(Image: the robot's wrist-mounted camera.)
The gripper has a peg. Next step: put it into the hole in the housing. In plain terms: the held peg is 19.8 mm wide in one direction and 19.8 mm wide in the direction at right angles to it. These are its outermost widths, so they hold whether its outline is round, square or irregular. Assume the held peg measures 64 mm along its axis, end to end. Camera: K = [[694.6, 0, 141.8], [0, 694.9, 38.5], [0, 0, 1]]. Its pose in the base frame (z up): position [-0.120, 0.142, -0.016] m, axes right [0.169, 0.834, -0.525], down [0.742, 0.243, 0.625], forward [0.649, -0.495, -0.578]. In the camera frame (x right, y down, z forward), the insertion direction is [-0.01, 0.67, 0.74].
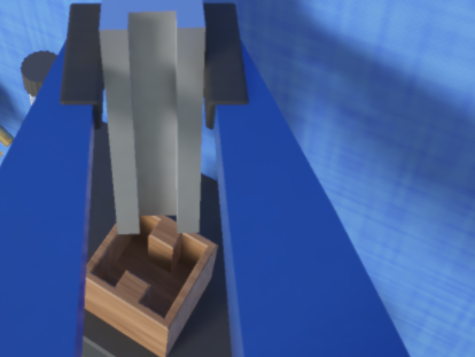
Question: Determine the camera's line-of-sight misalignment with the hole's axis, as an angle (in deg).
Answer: 25°
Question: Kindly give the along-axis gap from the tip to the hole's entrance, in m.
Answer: 0.013 m
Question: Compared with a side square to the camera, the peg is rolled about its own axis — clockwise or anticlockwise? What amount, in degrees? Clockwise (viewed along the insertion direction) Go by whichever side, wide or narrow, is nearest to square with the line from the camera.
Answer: 0°
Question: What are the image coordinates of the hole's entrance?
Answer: (149, 259)
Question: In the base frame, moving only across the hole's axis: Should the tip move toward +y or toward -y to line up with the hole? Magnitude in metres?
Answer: +y, 0.004 m
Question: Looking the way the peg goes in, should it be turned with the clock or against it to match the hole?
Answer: With it
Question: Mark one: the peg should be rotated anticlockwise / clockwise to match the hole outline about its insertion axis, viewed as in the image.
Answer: clockwise
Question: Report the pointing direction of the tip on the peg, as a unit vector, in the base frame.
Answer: [0.99, -0.09, 0.11]
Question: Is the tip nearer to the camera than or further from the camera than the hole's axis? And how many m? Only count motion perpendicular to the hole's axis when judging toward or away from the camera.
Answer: Further, 0.010 m
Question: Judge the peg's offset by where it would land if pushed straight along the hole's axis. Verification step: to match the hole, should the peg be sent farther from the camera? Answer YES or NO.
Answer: NO
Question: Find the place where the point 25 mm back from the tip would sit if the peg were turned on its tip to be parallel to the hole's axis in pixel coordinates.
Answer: (161, 145)
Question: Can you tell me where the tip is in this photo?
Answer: (157, 200)
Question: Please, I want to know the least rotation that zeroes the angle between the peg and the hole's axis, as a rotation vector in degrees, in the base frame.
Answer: [1, 6, -7]
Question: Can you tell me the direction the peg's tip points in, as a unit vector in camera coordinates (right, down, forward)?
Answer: [0.03, 0.78, 0.63]
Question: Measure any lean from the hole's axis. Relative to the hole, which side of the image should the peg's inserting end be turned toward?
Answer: Left
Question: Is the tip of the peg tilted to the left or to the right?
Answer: The tip is tilted to the right.
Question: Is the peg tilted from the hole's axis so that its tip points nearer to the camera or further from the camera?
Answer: Nearer
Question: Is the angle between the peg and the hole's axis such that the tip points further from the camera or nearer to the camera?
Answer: Nearer
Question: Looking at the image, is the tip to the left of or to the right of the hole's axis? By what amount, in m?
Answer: Right, 0.001 m
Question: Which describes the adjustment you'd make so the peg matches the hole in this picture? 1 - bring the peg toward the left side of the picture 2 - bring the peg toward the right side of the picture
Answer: 1
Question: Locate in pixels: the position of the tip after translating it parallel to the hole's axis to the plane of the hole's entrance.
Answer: (156, 224)
